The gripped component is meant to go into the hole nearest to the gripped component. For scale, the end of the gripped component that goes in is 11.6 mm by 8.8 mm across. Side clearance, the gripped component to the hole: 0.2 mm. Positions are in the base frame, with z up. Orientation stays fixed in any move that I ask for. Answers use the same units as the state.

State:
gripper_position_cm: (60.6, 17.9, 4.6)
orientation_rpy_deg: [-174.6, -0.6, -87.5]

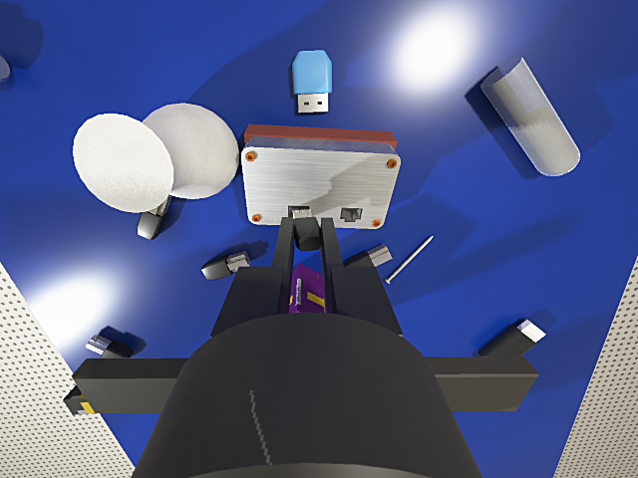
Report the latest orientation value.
[-174.6, -0.6, -87.5]
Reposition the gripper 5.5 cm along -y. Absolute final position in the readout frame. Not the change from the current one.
(60.6, 12.4, 4.6)
